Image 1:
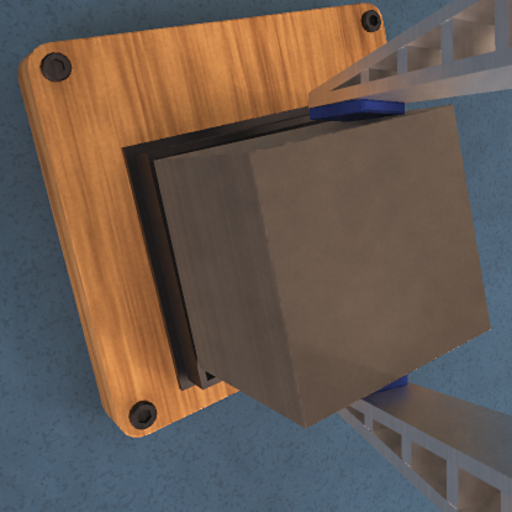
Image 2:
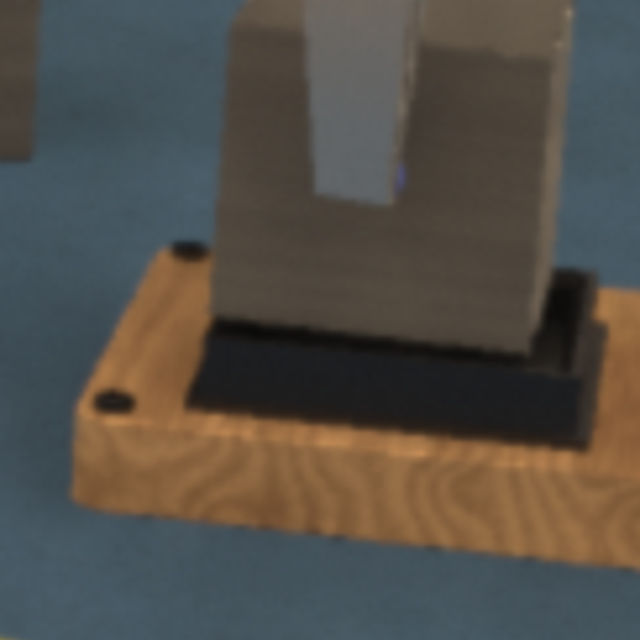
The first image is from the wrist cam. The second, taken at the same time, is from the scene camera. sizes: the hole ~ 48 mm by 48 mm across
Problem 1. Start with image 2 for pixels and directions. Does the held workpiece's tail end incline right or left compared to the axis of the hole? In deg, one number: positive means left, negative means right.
-1

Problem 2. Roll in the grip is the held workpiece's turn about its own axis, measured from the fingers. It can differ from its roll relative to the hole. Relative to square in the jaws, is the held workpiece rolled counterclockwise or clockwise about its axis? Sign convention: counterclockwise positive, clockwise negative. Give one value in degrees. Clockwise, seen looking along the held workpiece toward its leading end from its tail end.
+13

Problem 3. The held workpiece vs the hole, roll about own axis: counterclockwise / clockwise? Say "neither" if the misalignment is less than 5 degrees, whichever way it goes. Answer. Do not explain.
neither

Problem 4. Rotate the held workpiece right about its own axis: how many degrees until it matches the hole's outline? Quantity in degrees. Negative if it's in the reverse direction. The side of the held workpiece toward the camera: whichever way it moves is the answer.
+1

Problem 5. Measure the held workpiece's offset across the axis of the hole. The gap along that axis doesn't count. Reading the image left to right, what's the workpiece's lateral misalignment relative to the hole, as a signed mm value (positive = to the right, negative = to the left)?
-3.5 mm

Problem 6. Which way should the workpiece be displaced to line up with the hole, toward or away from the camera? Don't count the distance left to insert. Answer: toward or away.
toward
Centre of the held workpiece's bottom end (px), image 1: (267,236)
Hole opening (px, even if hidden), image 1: (280,238)
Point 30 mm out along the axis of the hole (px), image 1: (353,251)
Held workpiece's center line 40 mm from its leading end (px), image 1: (373,250)
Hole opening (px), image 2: (407,303)
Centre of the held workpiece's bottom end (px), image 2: (384,292)
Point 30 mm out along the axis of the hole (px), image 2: (420,108)
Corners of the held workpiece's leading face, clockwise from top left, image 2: (252,234), (552,270), (529,354), (207,315)
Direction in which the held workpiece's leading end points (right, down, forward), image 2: [-0.07, 0.99, 0.08]
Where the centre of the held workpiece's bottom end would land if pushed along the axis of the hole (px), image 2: (384,297)
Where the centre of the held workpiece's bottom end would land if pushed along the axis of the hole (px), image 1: (265,236)
